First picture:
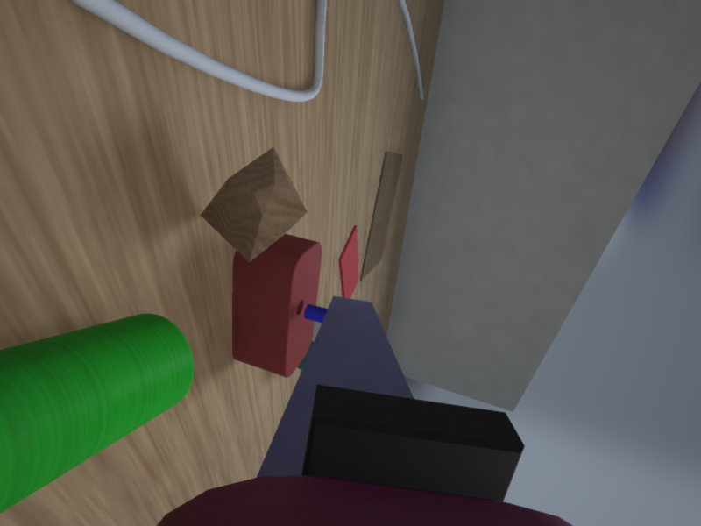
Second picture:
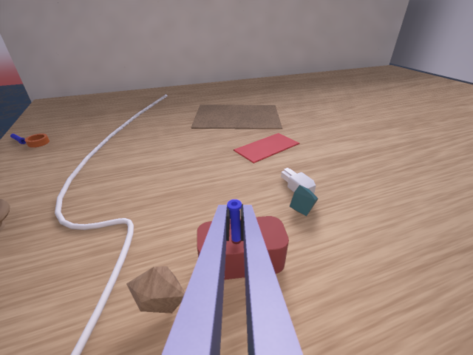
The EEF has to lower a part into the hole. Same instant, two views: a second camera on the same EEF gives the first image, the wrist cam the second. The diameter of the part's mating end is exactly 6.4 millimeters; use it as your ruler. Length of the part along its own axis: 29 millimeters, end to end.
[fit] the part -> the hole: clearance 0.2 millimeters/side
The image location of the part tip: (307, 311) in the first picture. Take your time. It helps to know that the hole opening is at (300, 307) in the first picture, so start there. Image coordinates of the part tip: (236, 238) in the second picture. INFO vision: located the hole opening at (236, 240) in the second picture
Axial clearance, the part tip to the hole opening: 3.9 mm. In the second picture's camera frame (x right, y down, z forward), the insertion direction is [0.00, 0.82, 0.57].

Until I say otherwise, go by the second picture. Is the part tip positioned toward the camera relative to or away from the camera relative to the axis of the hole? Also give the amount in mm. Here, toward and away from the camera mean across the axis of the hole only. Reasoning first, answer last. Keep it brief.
The second picture: tip at (236, 238), hole at (236, 240)
The first picture: tip at (307, 311), hole at (300, 307)
Let g be the gap along the axis, d the offset away from the second picture's camera, and s the offset to the right in the second picture
s ≈ -0.1 mm
In the second picture it looks 1.4 mm out along the axis: 0.66 g + 0.75 d = 1.4
In the first picture it looks 3.3 mm out along the axis: 0.95 g + 0.28 d + 0.14 s = 3.3
Solving: g = 4.0 mm, d = -1.6 mm
Answer: 1.6 mm toward

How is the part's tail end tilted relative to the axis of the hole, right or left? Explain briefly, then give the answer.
Tip at (236, 238)
20 mm back along its center line: (235, 215)
If it were straight, that would be at (236, 215)
The difference has a component of 1.2 px left
At about 1.62 px/mm, that's 1.2 / 1.62 = 0.7 mm
Its tail end leans asin(0.7 / 20) = 2° that way, so its tip points right
Answer: left
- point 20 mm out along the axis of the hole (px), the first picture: (343, 320)
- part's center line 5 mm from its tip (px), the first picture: (317, 314)
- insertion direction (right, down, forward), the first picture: [-0.94, -0.25, 0.23]
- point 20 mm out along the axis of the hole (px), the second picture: (236, 218)
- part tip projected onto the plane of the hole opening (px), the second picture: (236, 242)
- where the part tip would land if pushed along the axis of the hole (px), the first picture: (298, 308)
